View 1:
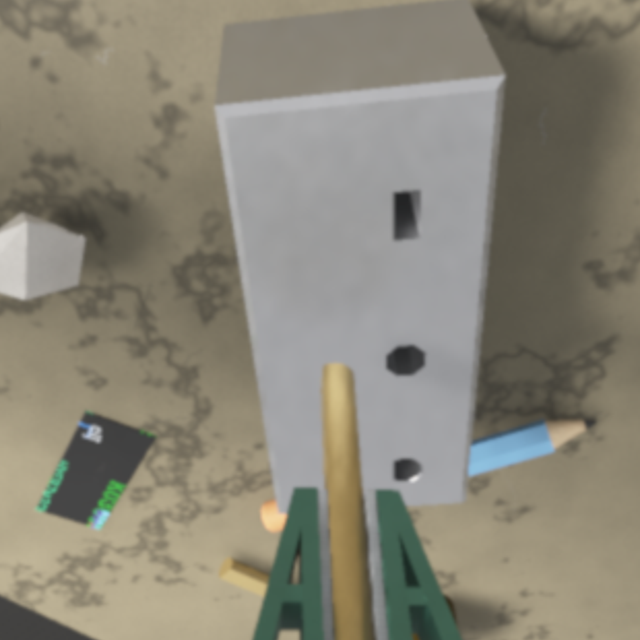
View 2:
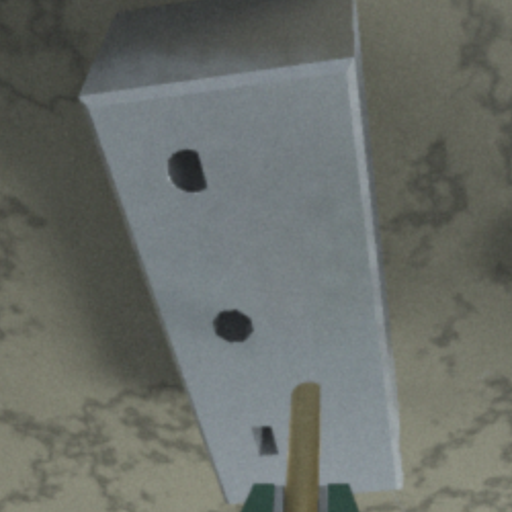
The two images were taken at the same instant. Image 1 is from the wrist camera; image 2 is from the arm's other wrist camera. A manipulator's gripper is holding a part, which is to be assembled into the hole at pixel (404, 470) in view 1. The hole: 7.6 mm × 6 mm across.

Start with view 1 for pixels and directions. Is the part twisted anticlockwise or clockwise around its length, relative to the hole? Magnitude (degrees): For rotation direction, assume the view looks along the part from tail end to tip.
8° clockwise
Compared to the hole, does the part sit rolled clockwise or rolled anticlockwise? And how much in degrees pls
8° clockwise
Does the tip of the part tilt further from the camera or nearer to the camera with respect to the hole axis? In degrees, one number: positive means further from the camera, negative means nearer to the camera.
-4
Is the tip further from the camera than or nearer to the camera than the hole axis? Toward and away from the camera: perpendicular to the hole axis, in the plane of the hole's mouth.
Nearer
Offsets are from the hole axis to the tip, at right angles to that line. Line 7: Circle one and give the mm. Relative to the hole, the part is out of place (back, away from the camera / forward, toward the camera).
Forward, toward the camera, 41.0 mm
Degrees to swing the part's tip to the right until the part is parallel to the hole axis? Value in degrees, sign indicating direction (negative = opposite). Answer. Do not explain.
-1
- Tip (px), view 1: (333,377)
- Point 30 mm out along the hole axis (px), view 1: (421,584)
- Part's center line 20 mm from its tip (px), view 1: (338,466)
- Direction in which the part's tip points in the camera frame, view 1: [0.01, -0.76, 0.65]
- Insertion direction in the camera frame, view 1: [0.00, -0.71, 0.71]
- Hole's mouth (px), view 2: (189,172)
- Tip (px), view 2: (309,397)
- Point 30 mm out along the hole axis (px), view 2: (165,277)
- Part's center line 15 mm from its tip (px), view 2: (307,449)
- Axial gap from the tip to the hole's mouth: 13.1 mm
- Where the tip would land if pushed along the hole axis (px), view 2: (311,353)
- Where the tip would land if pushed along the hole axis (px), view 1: (329,331)
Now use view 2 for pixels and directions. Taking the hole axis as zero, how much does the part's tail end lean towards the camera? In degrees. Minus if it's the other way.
4
